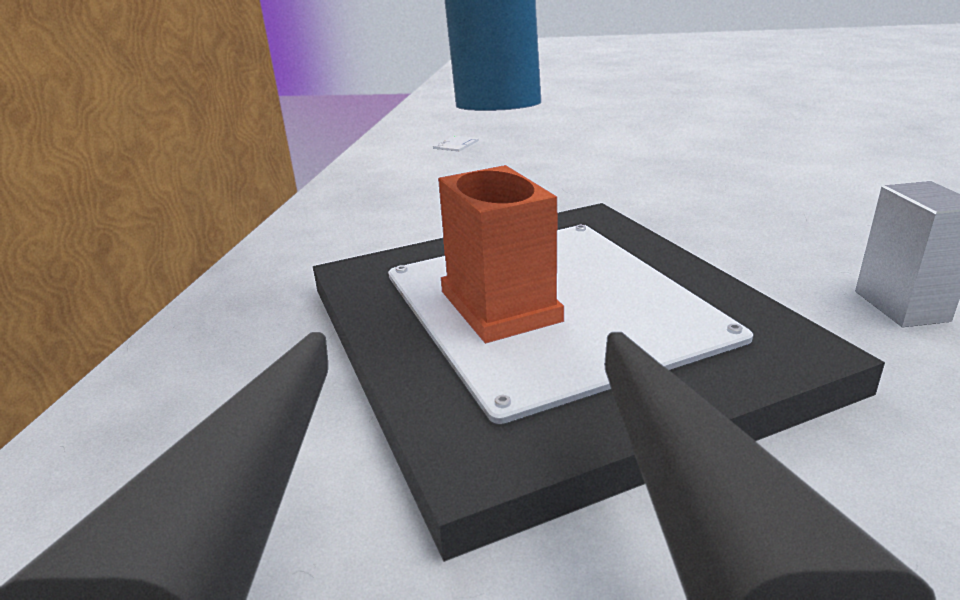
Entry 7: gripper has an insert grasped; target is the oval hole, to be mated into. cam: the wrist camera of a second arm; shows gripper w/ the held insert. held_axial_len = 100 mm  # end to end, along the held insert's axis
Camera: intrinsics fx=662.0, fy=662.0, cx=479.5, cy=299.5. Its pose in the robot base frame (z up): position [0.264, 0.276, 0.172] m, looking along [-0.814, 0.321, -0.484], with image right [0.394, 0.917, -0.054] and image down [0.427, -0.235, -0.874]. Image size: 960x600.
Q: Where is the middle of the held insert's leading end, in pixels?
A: (497,103)
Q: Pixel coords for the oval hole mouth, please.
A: (494,185)
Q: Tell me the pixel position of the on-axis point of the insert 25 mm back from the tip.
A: (490,19)
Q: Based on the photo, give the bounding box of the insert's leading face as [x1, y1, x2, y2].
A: [455, 97, 541, 110]
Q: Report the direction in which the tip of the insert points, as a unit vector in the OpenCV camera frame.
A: [0.10, 0.92, 0.39]
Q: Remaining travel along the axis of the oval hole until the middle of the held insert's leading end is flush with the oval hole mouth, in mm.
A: 30.5 mm
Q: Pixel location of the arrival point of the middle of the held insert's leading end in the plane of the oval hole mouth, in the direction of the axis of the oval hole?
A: (501,194)
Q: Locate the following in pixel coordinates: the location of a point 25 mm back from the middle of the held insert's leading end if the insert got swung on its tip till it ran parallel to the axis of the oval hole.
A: (494,20)
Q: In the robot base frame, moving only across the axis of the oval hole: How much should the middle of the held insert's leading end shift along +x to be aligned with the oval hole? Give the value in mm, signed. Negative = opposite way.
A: -8.9
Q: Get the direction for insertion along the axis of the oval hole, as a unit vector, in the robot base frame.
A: [0.00, 0.00, -1.00]
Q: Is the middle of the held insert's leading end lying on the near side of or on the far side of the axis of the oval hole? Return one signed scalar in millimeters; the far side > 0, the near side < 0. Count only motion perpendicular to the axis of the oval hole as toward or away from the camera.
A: -8.8
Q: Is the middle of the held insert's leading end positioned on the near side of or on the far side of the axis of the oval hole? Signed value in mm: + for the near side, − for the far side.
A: 8.8
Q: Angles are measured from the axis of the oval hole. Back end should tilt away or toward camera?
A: toward
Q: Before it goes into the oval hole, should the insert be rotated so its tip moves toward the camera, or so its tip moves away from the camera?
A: It should be rotated so its tip moves away from the camera.
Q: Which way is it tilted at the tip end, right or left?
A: right
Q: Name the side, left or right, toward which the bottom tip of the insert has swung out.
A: right
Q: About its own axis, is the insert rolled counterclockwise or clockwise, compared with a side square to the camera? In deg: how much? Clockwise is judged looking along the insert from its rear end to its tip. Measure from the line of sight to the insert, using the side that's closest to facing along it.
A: Counterclockwise, 26 degrees
